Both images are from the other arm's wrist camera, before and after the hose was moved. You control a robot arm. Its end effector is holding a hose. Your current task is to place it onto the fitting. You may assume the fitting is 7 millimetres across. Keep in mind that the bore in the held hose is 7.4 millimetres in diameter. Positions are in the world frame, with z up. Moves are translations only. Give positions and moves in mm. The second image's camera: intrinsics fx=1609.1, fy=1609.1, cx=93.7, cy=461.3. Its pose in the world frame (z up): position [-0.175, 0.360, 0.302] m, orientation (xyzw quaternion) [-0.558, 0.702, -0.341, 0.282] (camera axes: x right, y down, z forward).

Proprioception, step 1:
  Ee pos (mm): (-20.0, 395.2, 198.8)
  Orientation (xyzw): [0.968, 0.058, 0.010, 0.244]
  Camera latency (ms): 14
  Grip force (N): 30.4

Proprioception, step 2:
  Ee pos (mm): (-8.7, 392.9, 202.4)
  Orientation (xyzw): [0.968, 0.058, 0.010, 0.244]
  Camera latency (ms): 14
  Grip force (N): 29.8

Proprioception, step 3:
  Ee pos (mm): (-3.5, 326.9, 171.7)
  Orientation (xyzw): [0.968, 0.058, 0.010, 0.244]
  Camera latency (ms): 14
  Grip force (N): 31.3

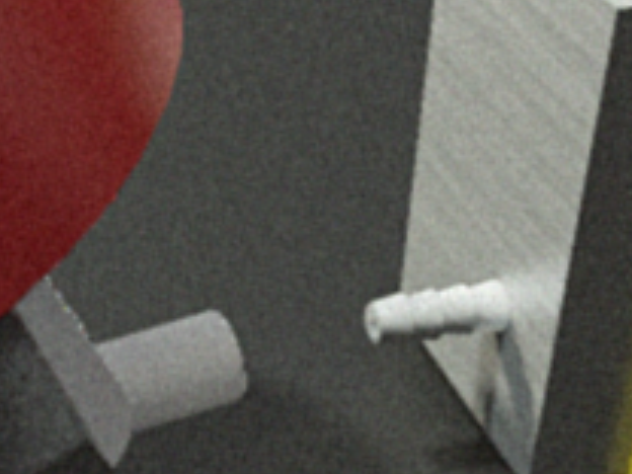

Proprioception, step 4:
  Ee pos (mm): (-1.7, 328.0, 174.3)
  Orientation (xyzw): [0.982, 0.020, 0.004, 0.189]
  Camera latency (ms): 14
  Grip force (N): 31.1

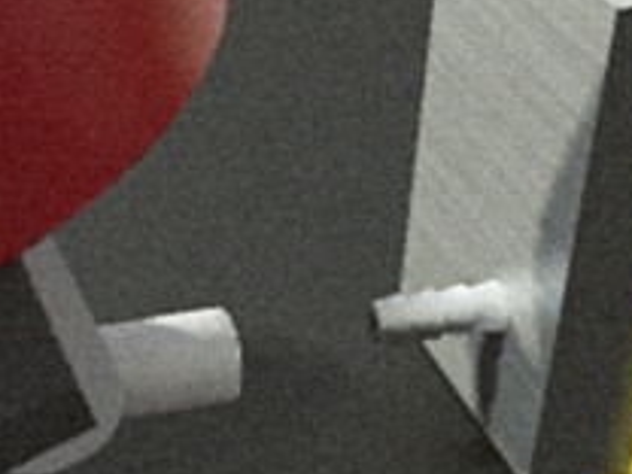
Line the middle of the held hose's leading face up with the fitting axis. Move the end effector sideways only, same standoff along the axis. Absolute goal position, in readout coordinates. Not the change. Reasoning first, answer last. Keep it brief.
Now at (-1.7, 328.0, 174.3)
Move by (-2.1, 0.0, 3.2)
x: -1.7 - 2.1 = -3.8
y: 328.0 + 0.0 = 328.0
z: 174.3 + 3.2 = 177.5
Final answer: (-3.8, 328.0, 177.5)
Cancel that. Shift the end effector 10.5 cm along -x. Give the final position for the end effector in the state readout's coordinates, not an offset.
(-106.7, 328.0, 174.3)
